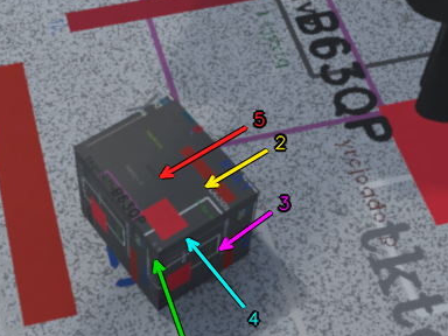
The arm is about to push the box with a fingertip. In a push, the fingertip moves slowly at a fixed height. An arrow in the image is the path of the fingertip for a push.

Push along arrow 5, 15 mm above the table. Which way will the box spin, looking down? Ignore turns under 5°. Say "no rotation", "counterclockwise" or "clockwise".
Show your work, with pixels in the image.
The push goes from [245, 128] to [162, 176].
In the image, it goes mostly left.
The center of mass is at [164, 202]. Projected to the push's height, it's at [164, 217].
The push's line passes above the center of mass.
Pushing left, above the center of mass, turns it counterclockwise.
Answer: counterclockwise
